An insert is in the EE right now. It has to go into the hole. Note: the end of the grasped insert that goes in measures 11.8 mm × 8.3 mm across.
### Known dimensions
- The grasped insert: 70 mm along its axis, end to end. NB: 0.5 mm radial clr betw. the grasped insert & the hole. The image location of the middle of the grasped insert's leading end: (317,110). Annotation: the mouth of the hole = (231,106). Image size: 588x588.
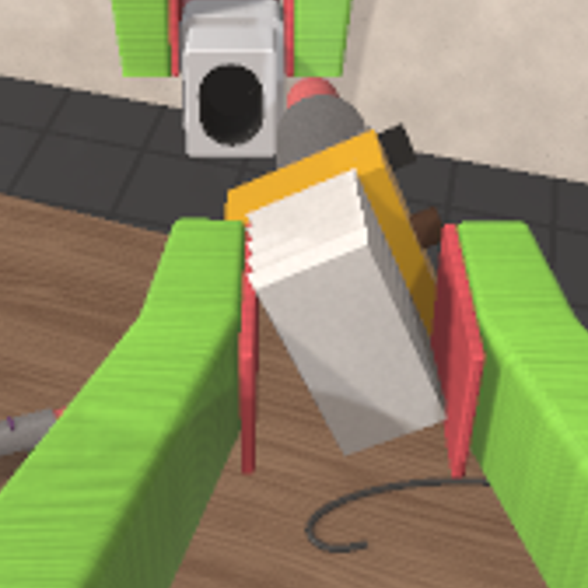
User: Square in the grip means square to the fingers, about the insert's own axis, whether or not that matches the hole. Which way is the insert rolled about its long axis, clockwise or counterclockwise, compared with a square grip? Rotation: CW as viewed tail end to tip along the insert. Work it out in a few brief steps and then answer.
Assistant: Across its tip, its midline runs from (294,120) to (340,100)
Square in the fingers, that would run from (292,110) to (342,110)
So it's rolled about 25° counterclockwise
Final answer: counterclockwise
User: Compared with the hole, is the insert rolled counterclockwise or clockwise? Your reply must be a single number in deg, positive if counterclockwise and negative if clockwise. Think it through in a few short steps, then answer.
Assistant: Across its tip, its midline runs from (294,120) to (340,100)
Matched to the hole, that would run from (292,110) to (342,110)
So it's rolled about 25° counterclockwise
Final answer: +25
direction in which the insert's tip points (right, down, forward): [-0.02, -0.56, 0.83]
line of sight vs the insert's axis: 21 degrees
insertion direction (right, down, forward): [0.00, -0.56, 0.83]
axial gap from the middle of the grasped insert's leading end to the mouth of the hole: 5.1 mm
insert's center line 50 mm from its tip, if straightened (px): (334,264)
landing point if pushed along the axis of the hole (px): (315,98)
